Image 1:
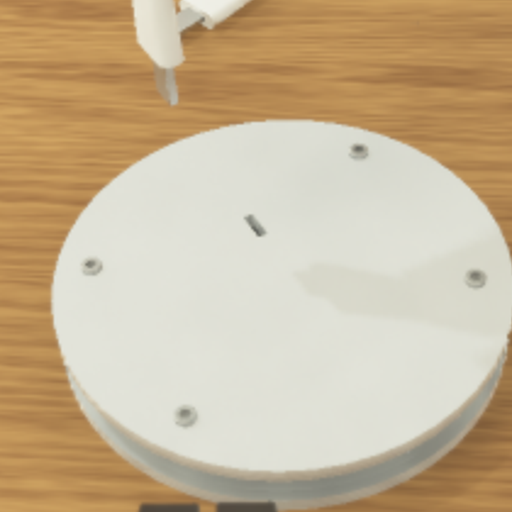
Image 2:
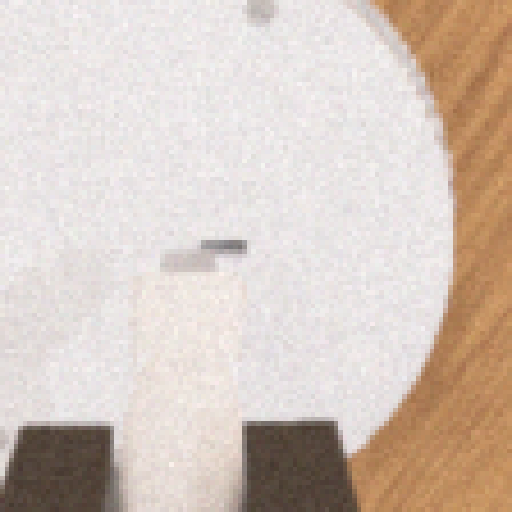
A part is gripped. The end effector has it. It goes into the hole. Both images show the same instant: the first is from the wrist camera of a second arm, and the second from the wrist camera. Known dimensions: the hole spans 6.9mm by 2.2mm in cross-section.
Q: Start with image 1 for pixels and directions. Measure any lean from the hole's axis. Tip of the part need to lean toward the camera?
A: No

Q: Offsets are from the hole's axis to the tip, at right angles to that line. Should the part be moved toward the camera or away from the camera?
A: away from the camera

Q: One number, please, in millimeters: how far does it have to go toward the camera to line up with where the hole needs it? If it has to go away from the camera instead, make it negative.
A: -5 mm

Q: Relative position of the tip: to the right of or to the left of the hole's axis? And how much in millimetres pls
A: Left, 15 mm

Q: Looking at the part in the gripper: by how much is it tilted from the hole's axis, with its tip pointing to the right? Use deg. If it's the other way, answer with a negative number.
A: 2

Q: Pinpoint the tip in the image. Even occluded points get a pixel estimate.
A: (167, 96)

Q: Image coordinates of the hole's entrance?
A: (255, 225)

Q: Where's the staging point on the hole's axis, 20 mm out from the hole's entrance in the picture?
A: (250, 156)

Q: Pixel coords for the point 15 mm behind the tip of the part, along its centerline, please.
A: (156, 25)

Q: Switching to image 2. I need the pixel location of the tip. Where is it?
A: (188, 256)

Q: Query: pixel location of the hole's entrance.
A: (223, 247)

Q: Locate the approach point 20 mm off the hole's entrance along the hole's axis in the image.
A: (205, 303)

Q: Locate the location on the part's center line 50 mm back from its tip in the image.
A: (182, 462)

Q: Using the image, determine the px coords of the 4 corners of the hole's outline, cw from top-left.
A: (198, 240), (247, 240), (248, 255), (199, 255)

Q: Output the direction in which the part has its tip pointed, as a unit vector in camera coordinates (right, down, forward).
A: [0.02, -0.29, 0.96]

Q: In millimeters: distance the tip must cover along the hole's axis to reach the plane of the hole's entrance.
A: 42 mm

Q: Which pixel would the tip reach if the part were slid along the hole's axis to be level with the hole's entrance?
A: (228, 145)

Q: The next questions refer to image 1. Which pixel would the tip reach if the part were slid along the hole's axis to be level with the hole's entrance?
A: (187, 248)
